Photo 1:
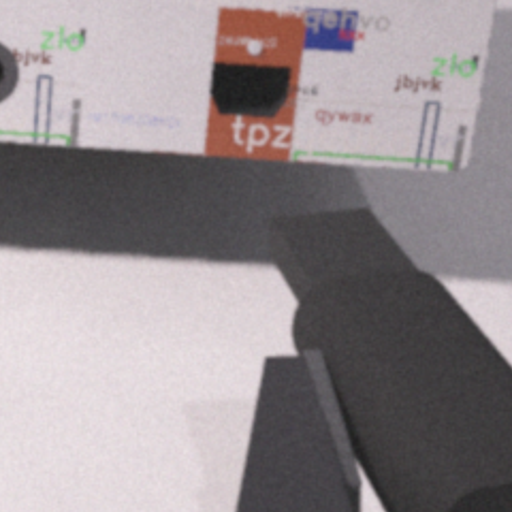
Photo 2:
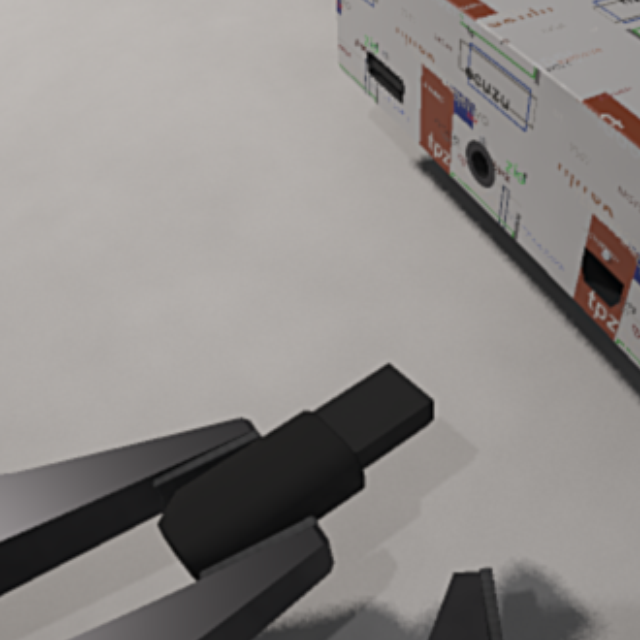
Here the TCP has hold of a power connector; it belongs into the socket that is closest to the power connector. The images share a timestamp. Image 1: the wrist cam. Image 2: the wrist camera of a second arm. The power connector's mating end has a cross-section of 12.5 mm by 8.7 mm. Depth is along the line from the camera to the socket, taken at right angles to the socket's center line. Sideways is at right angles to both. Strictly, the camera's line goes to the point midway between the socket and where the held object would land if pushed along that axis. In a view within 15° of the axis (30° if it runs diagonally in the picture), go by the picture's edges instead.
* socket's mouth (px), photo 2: (600, 280)

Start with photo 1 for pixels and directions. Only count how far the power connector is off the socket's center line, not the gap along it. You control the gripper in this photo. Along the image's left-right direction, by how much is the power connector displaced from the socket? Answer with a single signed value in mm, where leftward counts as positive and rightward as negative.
-2.0 mm

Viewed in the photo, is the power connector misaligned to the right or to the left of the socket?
Right
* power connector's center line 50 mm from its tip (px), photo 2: (181, 549)

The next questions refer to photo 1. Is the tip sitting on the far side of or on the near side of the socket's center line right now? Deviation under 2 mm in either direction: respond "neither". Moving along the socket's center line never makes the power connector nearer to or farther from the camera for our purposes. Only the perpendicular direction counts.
far side

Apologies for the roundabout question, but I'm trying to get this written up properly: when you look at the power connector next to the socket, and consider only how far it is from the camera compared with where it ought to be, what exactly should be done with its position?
Move it closer to the camera
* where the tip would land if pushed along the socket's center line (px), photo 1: (267, 105)

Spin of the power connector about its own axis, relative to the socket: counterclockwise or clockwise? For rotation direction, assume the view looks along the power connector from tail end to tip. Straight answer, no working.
counterclockwise

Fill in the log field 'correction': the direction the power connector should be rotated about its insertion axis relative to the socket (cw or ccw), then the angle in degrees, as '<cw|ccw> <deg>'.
cw 7.0
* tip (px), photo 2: (412, 396)
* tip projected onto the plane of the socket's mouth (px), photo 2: (608, 297)
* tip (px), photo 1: (318, 243)
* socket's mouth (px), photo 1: (249, 90)
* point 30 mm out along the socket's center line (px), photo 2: (482, 338)

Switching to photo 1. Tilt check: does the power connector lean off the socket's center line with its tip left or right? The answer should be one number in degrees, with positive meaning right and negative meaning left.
-8.0

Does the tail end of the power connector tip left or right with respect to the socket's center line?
right
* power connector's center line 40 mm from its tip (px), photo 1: (454, 441)
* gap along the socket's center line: 47.4 mm
